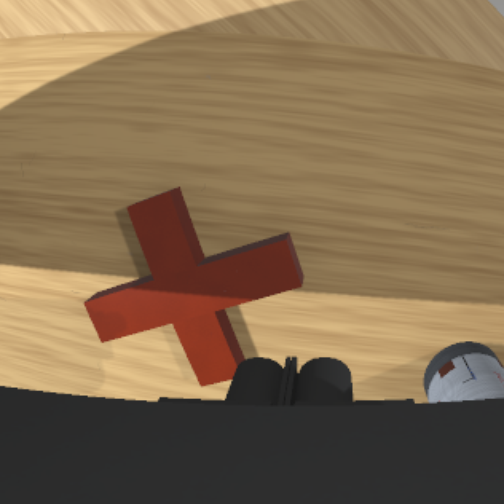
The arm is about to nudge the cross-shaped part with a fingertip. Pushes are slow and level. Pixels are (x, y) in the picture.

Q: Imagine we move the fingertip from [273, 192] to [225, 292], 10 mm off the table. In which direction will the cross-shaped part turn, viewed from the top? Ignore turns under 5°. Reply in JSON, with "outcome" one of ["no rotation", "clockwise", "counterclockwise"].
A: {"outcome": "clockwise"}
